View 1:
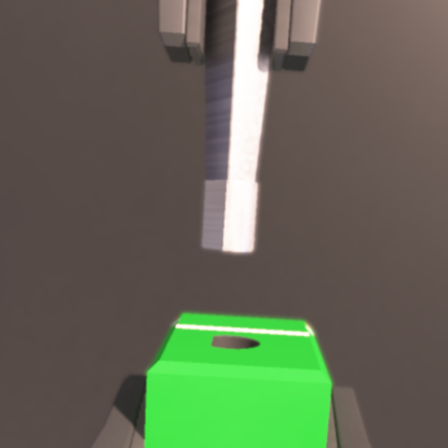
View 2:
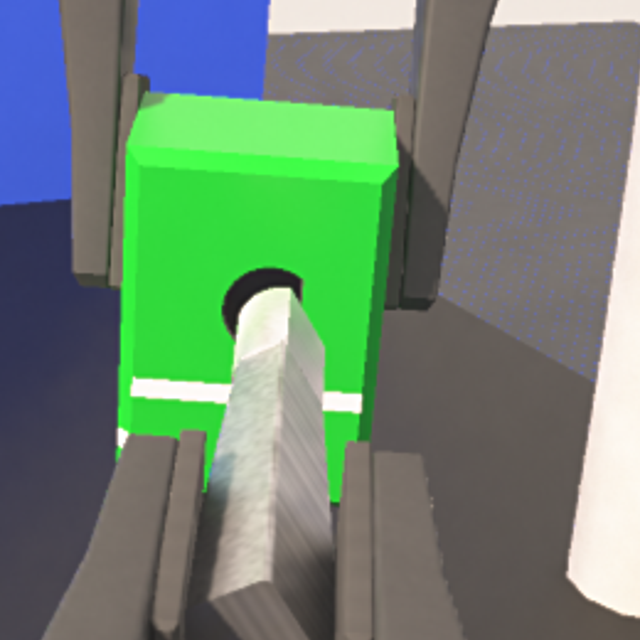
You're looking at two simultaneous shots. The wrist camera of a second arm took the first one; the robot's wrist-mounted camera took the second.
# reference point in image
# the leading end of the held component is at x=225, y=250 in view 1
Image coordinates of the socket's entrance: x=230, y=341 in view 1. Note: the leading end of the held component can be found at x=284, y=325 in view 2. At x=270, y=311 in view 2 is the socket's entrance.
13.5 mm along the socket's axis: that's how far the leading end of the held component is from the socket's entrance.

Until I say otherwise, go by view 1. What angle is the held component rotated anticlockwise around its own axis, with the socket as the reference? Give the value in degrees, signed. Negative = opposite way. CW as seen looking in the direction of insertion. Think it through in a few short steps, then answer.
Across its leading end, its midline runs from x=206, y=249 to x=244, y=250
Matched to the socket, that would run from x=204, y=248 to x=247, y=251
So it's rolled about 31° anticlockwise
So: 31

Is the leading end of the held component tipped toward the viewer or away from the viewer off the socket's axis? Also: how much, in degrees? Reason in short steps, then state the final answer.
If it were straight, the held component would be seen about 84° from end-on
It's seen about 88° from end-on
Its back end leans 88 - 84 = 4° away from the viewer, so its leading end points toward the viewer
So: Toward, 4°

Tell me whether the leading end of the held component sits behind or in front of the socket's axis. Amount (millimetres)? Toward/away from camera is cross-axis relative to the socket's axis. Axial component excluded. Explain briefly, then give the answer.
View 1: leading end at x=225, y=250, socket at x=230, y=341
View 2: leading end at x=284, y=325, socket at x=270, y=311
Let g be the gap along the axis, d the offset away from view 1's camera, and s the offset to the right in view 1
s ≈ -1.4 mm
In view 1 it looks 11.9 mm out along the axis: 0.97 g + 0.23 d = 11.9
In view 2 it looks 1.0 mm out along the axis: 0.42 g + 0.91 d + 0.04 s = 1.0
Solving: g = 13.5 mm, d = -5.1 mm
So: In front, 5.1 mm
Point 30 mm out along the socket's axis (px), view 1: x=243, y=122
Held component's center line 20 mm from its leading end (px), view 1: x=235, y=92
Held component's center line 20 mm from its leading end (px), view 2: x=273, y=473
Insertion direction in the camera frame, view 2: [0.00, -0.42, 0.91]
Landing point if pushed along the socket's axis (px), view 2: x=289, y=257
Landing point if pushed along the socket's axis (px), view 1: x=220, y=350

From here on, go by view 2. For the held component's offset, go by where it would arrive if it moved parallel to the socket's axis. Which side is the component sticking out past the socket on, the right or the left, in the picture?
right
